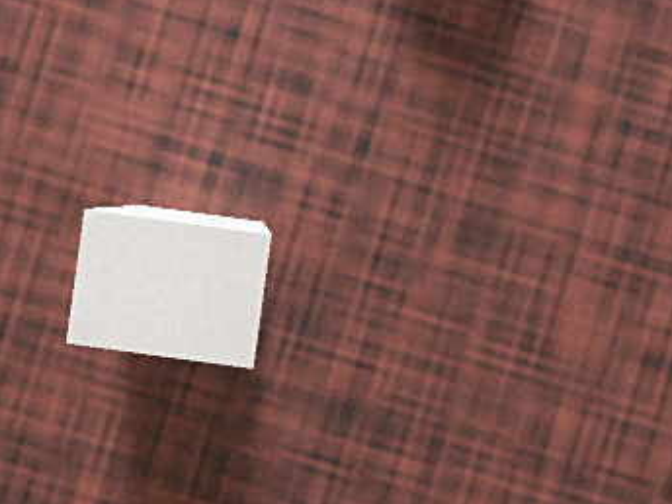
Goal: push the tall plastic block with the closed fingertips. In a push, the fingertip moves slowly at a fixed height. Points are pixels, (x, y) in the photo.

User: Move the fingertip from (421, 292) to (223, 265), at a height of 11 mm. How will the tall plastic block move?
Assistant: It slides along with almost no turn.
